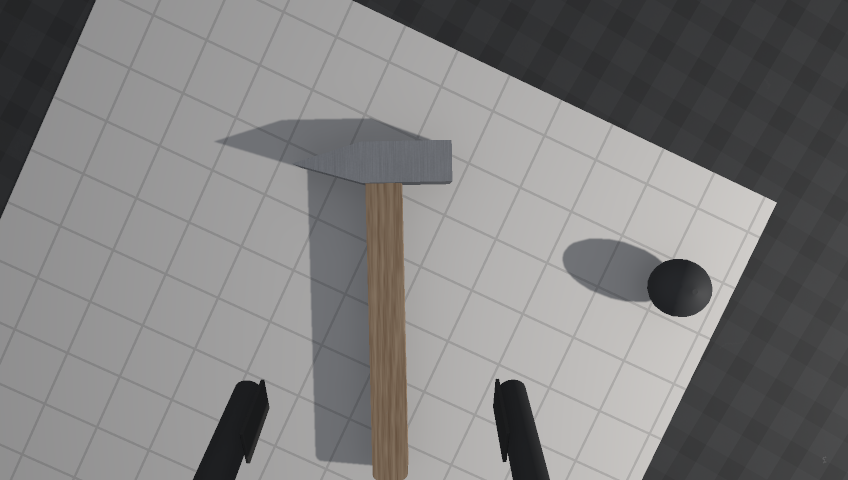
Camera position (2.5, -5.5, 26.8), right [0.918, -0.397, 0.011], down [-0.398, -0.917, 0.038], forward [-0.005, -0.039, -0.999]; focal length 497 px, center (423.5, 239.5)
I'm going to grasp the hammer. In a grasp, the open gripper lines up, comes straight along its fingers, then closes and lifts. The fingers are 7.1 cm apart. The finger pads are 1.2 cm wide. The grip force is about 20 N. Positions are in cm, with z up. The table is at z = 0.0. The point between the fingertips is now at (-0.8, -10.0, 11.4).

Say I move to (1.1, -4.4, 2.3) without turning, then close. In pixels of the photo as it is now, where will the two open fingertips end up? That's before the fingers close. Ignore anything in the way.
(310, 211) and (455, 211)

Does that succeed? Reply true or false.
false

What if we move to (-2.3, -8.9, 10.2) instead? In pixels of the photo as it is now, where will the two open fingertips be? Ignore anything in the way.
(223, 369) and (434, 368)

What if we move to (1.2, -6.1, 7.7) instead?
(303, 248) and (487, 248)

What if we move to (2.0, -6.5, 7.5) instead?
(325, 249) and (508, 249)

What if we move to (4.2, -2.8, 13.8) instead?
(299, 97) and (574, 98)
